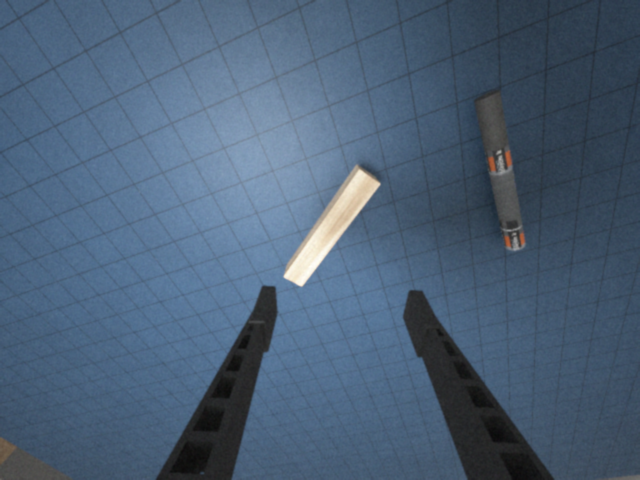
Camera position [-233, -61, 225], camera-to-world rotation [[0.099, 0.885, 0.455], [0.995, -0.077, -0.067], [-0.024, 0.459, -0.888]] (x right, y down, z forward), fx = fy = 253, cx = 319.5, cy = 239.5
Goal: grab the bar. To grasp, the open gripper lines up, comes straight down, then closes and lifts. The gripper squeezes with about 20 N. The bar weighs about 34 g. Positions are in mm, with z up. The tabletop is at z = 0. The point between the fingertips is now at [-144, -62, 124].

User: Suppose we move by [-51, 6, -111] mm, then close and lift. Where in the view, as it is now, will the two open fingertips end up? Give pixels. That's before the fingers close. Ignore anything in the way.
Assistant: [297, 159] and [378, 161]

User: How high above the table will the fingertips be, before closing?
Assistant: 13 mm

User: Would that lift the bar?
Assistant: No

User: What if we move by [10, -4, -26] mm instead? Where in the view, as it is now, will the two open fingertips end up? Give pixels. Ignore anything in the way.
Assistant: [280, 285] and [385, 288]

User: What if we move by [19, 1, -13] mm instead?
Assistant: [287, 311] and [398, 314]

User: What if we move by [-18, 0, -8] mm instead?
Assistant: [273, 263] and [402, 266]

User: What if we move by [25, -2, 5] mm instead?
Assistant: [279, 342] and [400, 346]
